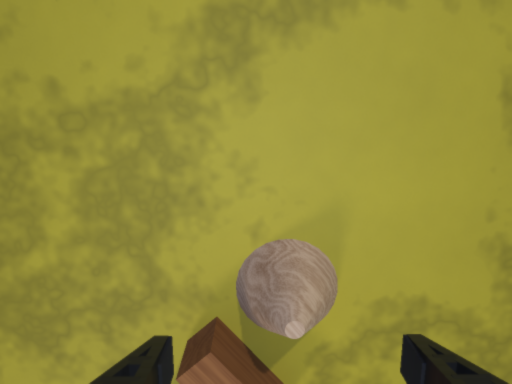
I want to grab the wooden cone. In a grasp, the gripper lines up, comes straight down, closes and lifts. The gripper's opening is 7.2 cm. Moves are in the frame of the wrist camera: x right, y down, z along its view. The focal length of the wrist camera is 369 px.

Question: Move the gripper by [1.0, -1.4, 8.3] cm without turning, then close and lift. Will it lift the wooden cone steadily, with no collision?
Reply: No.

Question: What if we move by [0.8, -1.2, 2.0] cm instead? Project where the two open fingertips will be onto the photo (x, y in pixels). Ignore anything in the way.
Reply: [207, 297] and [402, 296]
